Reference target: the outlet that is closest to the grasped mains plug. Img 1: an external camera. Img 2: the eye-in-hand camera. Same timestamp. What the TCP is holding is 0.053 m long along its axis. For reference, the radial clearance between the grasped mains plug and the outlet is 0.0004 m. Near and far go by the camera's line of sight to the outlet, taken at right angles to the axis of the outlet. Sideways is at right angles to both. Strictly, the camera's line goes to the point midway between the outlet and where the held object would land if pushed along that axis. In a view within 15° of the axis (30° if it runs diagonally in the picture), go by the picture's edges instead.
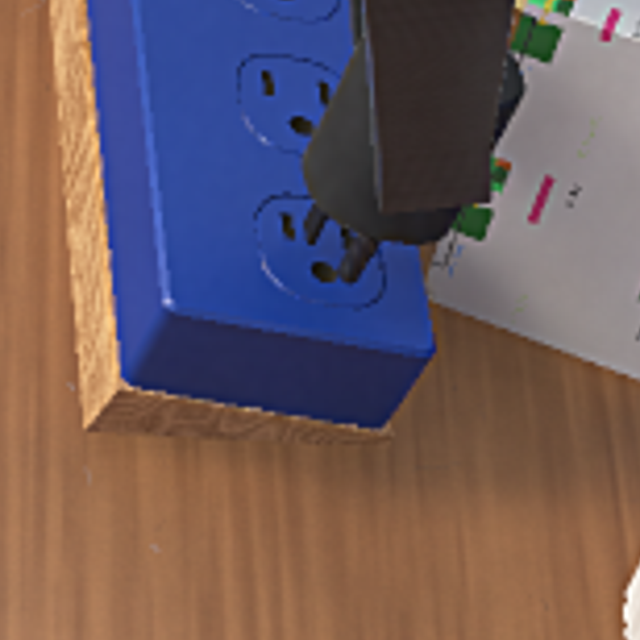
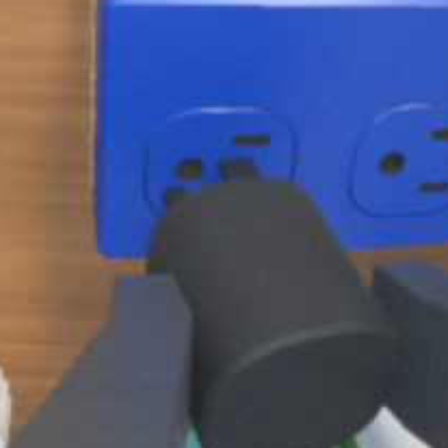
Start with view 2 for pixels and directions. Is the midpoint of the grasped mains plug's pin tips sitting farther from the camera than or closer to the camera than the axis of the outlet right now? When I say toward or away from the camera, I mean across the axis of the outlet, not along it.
Farther
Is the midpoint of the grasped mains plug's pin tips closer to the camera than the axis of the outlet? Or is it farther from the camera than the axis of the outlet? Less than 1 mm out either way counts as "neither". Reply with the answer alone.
Farther
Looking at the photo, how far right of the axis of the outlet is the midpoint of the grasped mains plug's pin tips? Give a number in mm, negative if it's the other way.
-4
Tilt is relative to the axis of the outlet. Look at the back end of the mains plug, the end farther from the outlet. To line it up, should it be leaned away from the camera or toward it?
Toward it
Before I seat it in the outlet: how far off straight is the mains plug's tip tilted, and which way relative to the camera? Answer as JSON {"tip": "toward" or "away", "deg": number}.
{"tip": "toward", "deg": 3}
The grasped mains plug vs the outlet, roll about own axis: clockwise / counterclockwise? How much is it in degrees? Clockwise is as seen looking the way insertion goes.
0°
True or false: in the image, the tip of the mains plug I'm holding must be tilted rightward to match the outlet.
True
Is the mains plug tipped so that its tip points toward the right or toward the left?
Its tip points toward the left.
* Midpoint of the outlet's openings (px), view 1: (320, 250)
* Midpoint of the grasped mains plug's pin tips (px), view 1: (341, 258)
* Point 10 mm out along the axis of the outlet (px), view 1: (339, 218)
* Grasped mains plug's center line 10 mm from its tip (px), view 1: (360, 221)
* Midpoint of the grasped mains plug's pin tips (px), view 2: (203, 190)
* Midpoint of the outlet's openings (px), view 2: (220, 169)
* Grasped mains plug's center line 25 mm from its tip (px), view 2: (244, 277)
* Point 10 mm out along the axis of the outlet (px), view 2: (229, 200)
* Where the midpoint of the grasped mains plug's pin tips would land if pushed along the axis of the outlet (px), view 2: (201, 183)
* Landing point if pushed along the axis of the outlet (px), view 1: (336, 265)
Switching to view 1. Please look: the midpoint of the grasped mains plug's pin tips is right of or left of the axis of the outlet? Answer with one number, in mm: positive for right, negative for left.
4
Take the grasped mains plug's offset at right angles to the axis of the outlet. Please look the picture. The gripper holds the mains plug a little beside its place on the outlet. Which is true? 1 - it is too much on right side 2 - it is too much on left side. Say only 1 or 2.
1
